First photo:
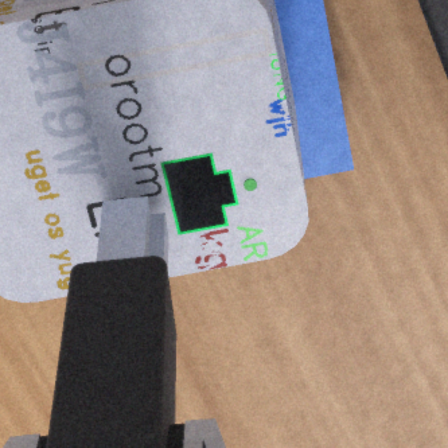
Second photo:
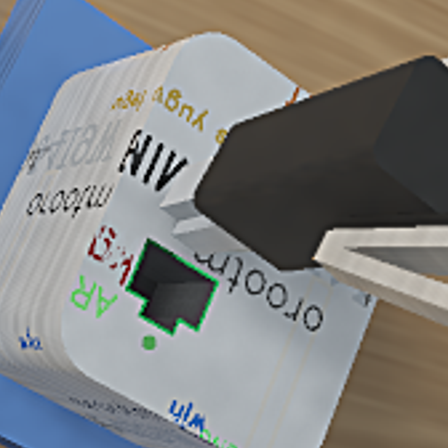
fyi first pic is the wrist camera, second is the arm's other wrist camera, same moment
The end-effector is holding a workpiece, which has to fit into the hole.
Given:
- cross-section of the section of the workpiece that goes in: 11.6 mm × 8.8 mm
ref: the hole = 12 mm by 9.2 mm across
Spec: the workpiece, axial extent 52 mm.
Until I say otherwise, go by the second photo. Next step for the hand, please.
Swing the workpiece's tail end 3° toward the bottom of the picture and 6° further from the camera, pivoting on its leading end. Roll it 6° anticlockwise, as seen from its tail end. Move the workpiece 0.97 cm toward the bottom of the picture and 0.35 cm nearer to the camera. Then push it straight in.
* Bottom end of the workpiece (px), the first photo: (130, 228)
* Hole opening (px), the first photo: (195, 194)
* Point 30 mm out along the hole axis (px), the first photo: (189, 324)
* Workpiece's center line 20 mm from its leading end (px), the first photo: (122, 329)
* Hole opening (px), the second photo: (173, 285)
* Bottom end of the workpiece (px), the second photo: (203, 211)
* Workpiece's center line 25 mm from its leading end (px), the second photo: (304, 187)
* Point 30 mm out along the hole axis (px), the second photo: (315, 284)
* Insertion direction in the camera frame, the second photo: [-0.50, 0.03, 0.87]
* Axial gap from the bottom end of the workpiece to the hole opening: 0.30 cm
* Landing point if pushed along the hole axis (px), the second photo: (191, 213)
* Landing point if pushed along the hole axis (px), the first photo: (131, 216)
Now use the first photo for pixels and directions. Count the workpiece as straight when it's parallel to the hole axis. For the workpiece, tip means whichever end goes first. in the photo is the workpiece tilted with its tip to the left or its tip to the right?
left
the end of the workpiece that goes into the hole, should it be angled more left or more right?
right
